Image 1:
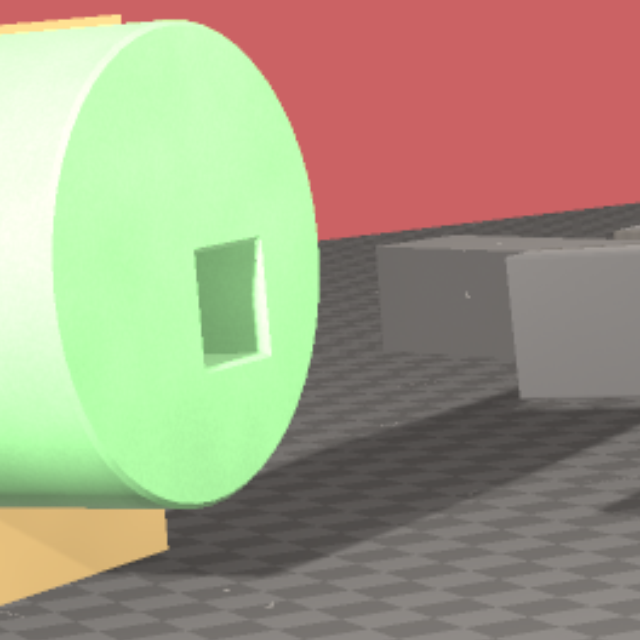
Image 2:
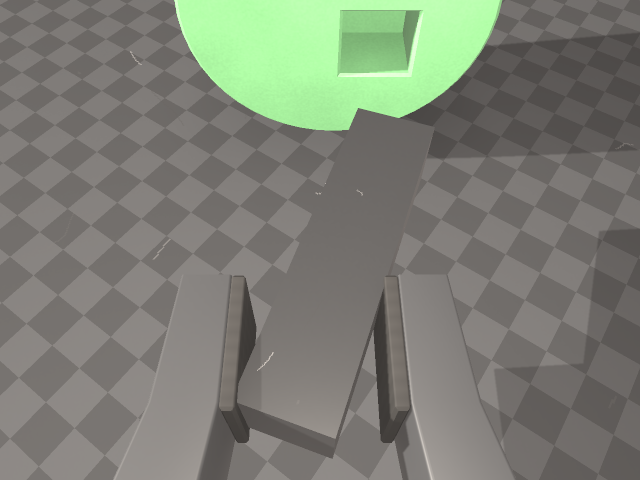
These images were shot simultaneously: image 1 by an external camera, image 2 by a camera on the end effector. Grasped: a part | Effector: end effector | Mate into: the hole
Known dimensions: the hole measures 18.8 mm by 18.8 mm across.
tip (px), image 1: (418, 292)
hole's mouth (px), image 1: (233, 303)
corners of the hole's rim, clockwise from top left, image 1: (197, 253), (258, 240), (268, 352), (207, 368)
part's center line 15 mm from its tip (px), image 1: (481, 295)
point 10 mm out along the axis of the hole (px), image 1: (284, 302)
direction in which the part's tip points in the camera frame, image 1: [-0.61, 0.05, 0.79]
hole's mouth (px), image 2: (377, 45)
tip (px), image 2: (391, 144)
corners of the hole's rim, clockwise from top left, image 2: (343, 13), (420, 13), (408, 74), (340, 74)
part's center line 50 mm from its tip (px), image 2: (316, 347)
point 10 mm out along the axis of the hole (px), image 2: (380, 71)
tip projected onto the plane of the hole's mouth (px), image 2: (380, 42)
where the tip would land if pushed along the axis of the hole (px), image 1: (234, 298)
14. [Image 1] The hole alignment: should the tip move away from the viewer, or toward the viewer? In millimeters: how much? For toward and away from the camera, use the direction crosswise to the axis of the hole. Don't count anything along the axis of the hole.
toward, 0.5 mm
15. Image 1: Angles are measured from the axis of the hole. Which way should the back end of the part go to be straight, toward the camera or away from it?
Away from the camera, by 19.3°.
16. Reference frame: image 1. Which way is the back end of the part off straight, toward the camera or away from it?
Toward the camera, by 19.3°.
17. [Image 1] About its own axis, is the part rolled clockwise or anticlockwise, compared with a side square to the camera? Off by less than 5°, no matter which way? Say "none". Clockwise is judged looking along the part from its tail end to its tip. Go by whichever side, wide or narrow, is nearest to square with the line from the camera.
anticlockwise
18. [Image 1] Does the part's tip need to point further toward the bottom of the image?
Yes
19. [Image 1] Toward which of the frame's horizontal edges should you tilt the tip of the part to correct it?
Toward the bottom edge
